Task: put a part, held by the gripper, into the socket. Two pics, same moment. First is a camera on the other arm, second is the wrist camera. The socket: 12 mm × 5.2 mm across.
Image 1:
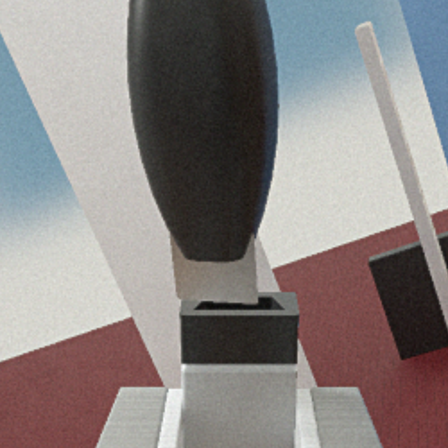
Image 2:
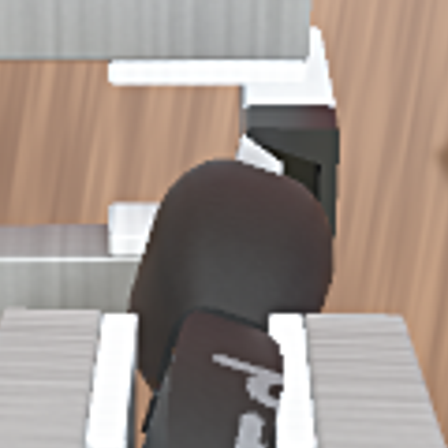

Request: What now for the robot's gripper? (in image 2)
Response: Swing the part's back end 3° right and 4° away from the camera, pivoting on its tip. Roll it 16° counterclockwise, as seen from its back end. Shift the part 3.8 mm right and 2.6 mm away from the camera. Then slide it straight in.
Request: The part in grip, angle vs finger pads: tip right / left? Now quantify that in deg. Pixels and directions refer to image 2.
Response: Right, 4°
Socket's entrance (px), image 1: (239, 303)
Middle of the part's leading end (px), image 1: (222, 295)
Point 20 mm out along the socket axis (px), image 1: (239, 146)
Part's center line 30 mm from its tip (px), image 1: (200, 37)
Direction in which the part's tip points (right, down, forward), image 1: [0.07, 0.84, 0.54]
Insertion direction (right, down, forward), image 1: [0.00, 0.87, 0.49]
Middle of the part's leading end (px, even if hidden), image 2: (246, 195)
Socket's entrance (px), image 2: (289, 208)
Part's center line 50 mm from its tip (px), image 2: (208, 409)
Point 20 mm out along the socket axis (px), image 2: (298, 294)
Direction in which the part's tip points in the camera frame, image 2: [0.09, -0.39, 0.92]
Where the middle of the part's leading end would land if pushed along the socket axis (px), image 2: (246, 185)
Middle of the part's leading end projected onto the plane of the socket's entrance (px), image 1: (222, 314)
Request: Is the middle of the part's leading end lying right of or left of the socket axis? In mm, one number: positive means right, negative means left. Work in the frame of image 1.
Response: -2.2
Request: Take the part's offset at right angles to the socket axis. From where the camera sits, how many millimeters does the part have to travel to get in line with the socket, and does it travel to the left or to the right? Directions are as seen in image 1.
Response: 2.2 mm, to the right
